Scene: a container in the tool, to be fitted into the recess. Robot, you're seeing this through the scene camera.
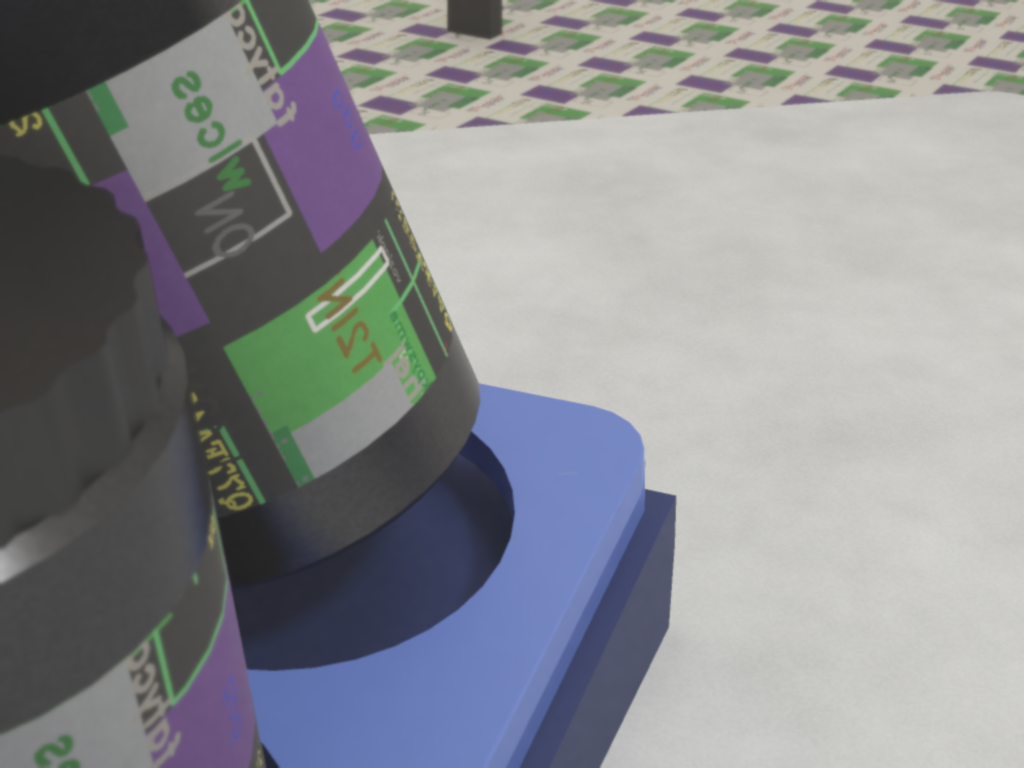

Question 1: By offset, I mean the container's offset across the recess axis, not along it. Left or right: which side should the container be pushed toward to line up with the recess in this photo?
left
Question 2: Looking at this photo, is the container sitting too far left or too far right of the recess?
It's sitting too far right.
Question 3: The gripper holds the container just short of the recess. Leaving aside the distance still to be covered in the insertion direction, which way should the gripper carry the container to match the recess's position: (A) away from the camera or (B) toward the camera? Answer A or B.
B
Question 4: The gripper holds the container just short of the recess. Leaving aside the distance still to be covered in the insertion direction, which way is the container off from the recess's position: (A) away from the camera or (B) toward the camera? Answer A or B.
A
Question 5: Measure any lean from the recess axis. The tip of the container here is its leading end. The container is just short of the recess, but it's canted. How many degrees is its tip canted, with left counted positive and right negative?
-17°
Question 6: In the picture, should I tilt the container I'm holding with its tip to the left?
Yes
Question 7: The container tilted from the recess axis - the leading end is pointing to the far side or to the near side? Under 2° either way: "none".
near side
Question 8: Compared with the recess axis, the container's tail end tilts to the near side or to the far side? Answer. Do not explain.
far side
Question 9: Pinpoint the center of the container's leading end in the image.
(302, 465)
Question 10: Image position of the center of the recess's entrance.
(304, 516)
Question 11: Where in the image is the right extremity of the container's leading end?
(469, 393)
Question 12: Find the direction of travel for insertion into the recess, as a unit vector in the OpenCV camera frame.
[0.04, 0.81, 0.58]
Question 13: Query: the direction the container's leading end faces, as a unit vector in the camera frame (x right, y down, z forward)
[0.35, 0.80, 0.48]
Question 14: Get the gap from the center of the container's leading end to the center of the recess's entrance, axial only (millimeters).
9.4
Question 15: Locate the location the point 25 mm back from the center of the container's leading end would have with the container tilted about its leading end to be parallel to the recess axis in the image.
(283, 333)
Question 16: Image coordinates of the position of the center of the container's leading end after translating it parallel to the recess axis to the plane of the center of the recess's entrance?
(309, 511)
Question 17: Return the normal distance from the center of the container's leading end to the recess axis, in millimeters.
1.3
